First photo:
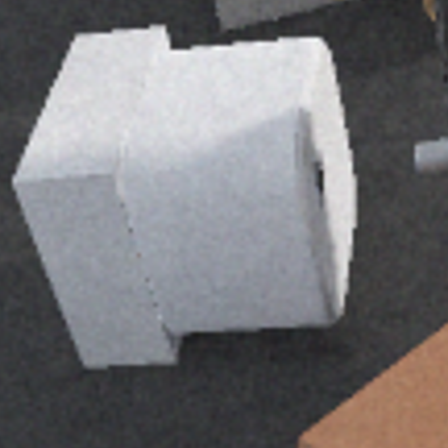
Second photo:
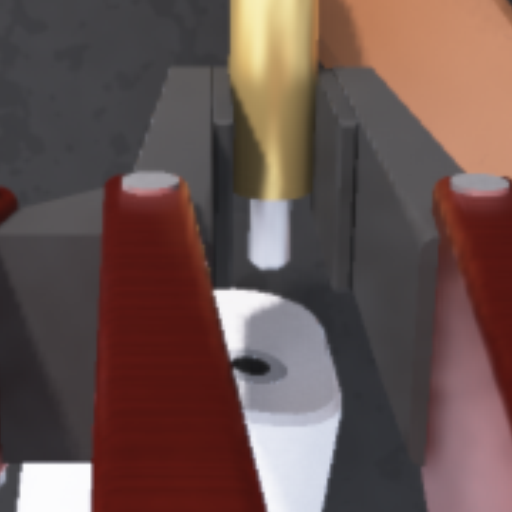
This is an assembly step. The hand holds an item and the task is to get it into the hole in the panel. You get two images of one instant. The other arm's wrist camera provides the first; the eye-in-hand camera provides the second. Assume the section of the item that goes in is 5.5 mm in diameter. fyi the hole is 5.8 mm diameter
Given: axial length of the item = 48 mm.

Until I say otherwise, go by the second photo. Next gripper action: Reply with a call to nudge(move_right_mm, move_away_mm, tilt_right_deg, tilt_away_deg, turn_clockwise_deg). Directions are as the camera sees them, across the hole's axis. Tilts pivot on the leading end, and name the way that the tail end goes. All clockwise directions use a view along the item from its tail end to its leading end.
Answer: nudge(-0.2, 2.2, 8, 1, 0)
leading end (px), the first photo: [415, 160]
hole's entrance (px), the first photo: [320, 177]
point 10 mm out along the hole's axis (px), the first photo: [378, 173]
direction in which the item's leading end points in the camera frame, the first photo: [-0.99, 0.15, -0.02]
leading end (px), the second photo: [269, 264]
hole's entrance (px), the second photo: [250, 365]
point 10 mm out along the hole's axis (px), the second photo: [261, 301]
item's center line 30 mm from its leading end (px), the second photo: [273, 46]
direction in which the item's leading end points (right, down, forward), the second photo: [0.00, 0.96, 0.27]
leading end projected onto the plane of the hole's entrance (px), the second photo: [250, 373]
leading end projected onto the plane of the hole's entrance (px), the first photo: [317, 167]
